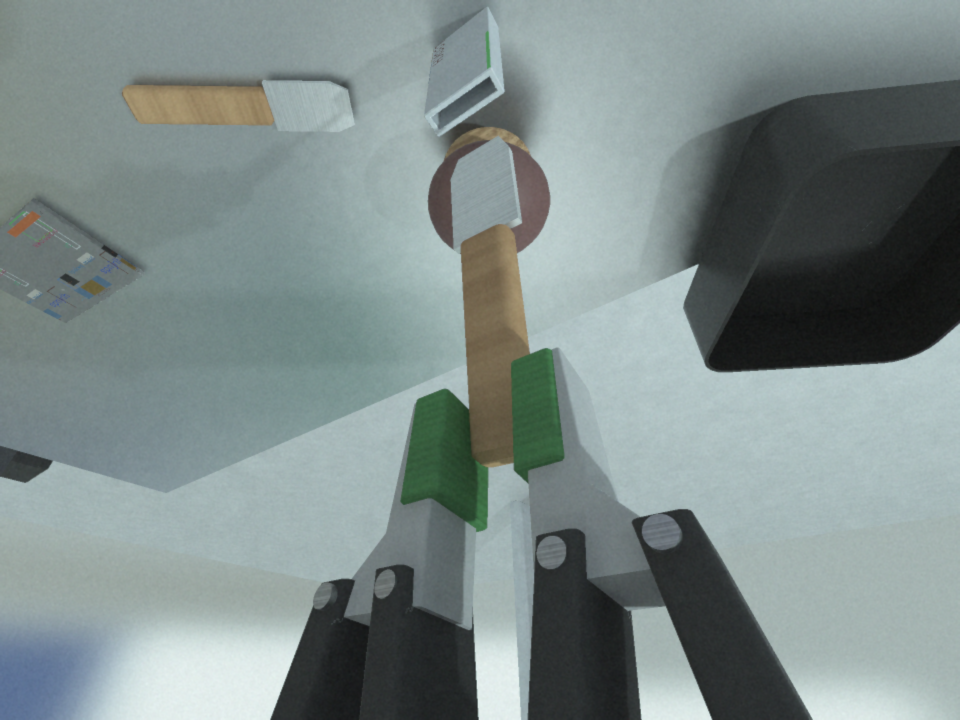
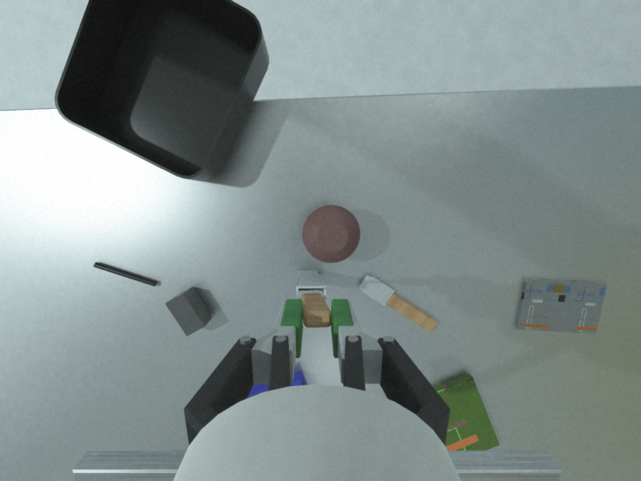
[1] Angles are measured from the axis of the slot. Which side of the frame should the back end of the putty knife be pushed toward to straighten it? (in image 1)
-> Left
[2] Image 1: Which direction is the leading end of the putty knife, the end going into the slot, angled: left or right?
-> left
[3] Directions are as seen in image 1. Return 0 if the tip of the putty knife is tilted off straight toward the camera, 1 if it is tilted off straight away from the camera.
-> 0
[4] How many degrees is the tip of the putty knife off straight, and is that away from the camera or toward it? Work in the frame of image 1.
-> 9°, toward the camera
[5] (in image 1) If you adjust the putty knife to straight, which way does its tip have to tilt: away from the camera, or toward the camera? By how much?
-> Away from the camera, 9 degrees
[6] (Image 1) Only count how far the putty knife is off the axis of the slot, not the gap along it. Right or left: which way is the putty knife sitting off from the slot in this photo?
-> right
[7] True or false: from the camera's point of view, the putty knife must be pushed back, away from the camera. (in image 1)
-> False
